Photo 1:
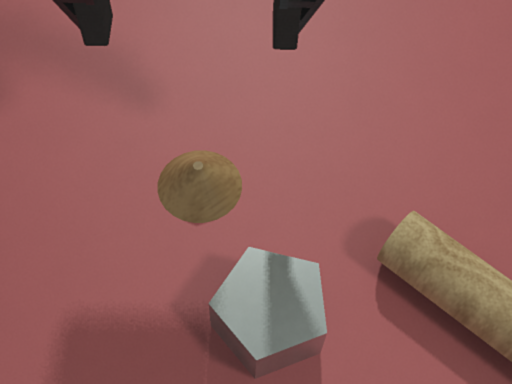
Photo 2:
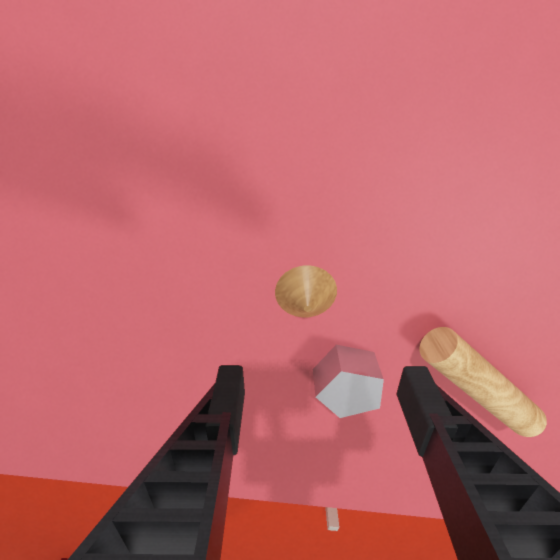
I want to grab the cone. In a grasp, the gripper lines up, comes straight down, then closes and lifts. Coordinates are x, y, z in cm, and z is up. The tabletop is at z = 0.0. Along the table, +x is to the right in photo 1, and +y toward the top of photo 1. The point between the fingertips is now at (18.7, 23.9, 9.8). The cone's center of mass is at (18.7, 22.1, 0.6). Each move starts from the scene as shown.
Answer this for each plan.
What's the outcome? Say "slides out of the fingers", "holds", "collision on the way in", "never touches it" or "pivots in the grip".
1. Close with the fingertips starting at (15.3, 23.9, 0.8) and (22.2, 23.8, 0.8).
slides out of the fingers
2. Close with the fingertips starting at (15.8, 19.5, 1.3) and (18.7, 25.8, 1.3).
slides out of the fingers
